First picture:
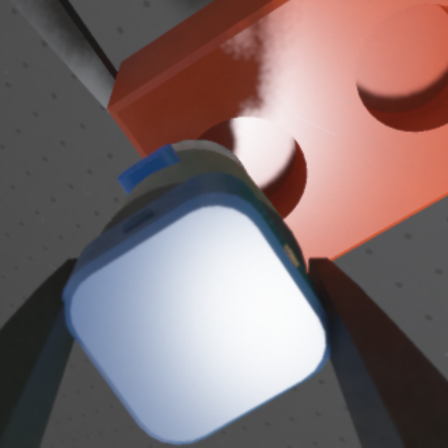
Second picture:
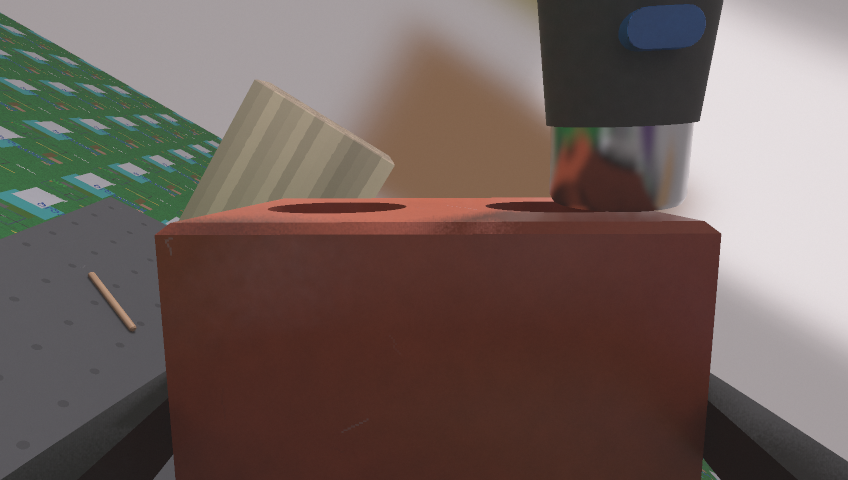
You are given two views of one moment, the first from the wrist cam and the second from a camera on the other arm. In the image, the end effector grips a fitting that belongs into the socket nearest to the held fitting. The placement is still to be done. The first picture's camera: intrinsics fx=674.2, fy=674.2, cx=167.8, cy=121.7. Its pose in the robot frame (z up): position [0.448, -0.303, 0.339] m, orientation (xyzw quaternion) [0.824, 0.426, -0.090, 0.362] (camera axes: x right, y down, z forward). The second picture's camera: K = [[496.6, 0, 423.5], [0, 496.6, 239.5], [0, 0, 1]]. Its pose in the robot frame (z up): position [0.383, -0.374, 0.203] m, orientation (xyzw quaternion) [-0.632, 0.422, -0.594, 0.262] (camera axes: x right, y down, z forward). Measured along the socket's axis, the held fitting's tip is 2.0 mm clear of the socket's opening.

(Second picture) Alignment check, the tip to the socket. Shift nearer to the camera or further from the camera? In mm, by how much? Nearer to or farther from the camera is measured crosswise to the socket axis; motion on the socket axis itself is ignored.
Further, 0.2 mm

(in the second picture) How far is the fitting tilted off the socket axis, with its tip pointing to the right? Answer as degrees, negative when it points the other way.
0

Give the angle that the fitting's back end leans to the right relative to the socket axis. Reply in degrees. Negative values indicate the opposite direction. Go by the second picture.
0

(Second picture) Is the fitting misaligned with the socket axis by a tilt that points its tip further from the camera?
Yes

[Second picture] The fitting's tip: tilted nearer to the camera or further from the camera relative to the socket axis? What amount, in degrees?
Further, 8 degrees

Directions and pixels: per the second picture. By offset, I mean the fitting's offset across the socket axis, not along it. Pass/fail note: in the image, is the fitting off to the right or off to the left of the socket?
Off to the right

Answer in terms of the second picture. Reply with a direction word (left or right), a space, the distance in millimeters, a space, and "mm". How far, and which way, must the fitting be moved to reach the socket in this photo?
left 13.7 mm

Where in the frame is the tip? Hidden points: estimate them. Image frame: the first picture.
(195, 193)

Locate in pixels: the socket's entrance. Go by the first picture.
(244, 176)

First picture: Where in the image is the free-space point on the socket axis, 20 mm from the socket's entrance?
(253, 208)

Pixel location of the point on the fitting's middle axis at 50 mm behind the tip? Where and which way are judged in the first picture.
(196, 266)

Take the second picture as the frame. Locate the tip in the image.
(614, 198)

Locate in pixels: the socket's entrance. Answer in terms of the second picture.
(554, 206)

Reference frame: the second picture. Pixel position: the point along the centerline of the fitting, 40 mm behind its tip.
(625, 13)

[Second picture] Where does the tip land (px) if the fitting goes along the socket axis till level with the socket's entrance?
(614, 207)

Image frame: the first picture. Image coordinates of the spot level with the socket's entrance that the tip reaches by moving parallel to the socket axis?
(195, 190)

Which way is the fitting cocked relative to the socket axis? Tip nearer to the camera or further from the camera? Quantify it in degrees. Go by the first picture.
Further, 8 degrees

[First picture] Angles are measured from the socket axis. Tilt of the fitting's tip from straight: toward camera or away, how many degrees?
Away, 8°
